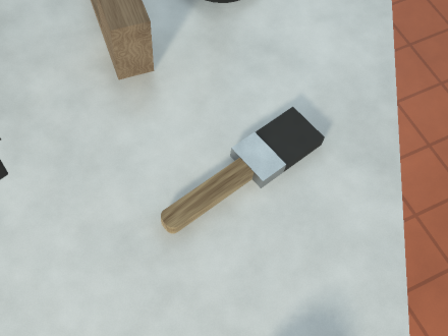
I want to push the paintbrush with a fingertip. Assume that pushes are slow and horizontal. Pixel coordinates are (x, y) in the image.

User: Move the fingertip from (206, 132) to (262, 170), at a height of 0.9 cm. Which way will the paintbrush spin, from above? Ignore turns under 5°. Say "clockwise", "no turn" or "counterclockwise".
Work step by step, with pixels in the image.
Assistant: In the image, it goes mostly right.
The center of mass is at (250, 165).
The push's line passes through the center of mass.
Pushing right, through the center of mass, slides it with almost no turn.
Answer: no turn
